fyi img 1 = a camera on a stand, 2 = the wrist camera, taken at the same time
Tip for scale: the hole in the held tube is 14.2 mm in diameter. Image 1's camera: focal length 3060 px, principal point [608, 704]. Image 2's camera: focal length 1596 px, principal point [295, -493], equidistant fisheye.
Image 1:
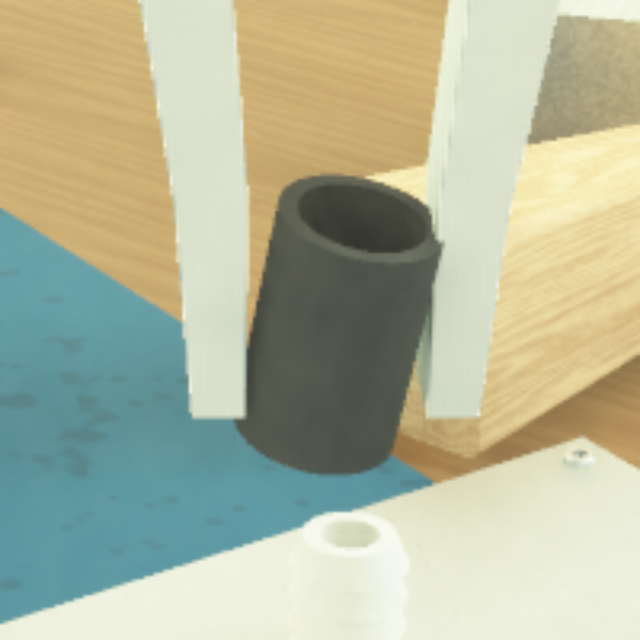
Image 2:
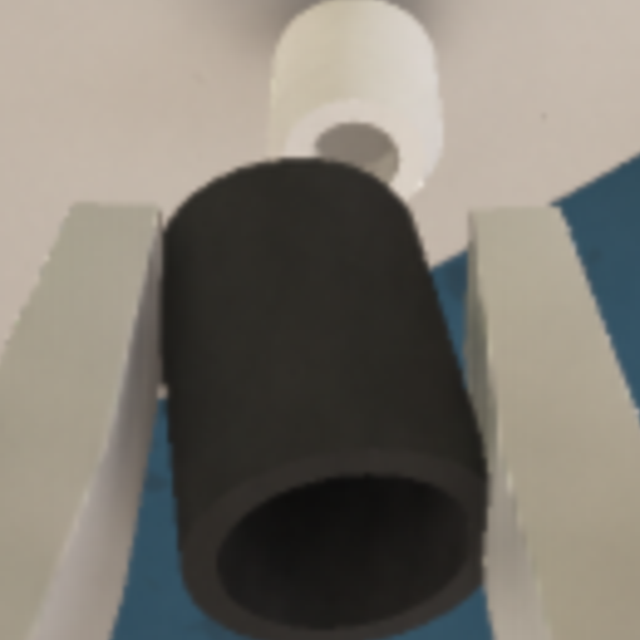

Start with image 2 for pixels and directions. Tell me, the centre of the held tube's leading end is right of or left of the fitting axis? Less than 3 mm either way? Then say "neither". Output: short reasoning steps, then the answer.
Leading end at [287, 258], fitting at [354, 160]
Gap along the axis ≈ 13.3 mm
Pushed straight on, it lands at [294, 164]
Its miss has a component of 59.7 px left
Scale that way ≈ 13.23 px/mm
Offset = 59.7 / 13.23 = 4.5 mm
So: left
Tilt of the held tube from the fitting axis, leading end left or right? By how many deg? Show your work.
Leading end at [287, 258]
20 mm back along its center line: [328, 465]
If it were straight, that would be at [273, 440]
The difference has a component of 55.7 px right
At about 17.33 px/mm, that's 55.7 / 17.33 = 3.2 mm
Its tail end leans asin(3.2 / 20) = 9° that way, so its leading end points left
So: 9° left
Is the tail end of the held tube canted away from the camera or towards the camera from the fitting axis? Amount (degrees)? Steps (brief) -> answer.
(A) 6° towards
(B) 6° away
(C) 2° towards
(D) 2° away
Leading end at [287, 258]
20 mm back along its center line: [328, 465]
If it were straight, that would be at [273, 440]
The difference has a component of 27.4 px away from the camera
At about 12.43 px/mm, that's 27.4 / 12.43 = 2.2 mm
Its tail end leans asin(2.2 / 20) = 6° that way, so its leading end points towards the camera
So: B
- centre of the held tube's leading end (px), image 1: [313, 430]
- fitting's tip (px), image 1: [350, 533]
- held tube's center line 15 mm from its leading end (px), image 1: [340, 316]
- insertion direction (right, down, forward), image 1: [-0.08, 0.85, 0.52]
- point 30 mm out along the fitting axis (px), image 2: [352, 402]
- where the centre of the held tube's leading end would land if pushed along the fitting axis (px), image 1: [310, 535]
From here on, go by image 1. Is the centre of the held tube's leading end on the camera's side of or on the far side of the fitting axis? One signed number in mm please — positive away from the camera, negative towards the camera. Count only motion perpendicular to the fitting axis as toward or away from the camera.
-0.8
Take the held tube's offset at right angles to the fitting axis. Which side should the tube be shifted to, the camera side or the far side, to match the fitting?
The far side, 0.8 mm.
